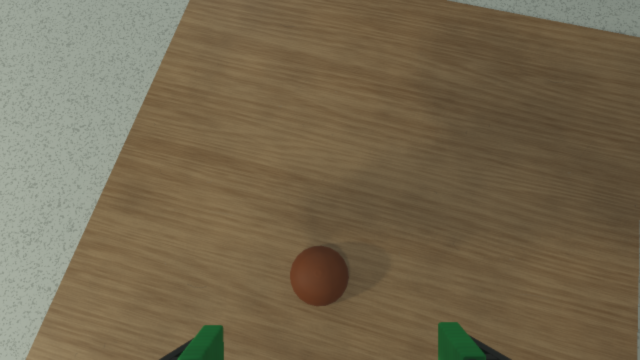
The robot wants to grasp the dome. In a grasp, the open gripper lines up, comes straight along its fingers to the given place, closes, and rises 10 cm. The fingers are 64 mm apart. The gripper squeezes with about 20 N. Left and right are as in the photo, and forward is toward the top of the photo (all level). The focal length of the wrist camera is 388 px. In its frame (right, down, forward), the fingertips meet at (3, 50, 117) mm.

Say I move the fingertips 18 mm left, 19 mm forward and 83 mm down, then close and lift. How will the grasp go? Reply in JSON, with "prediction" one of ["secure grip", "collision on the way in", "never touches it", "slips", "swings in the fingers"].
{"prediction": "slips"}
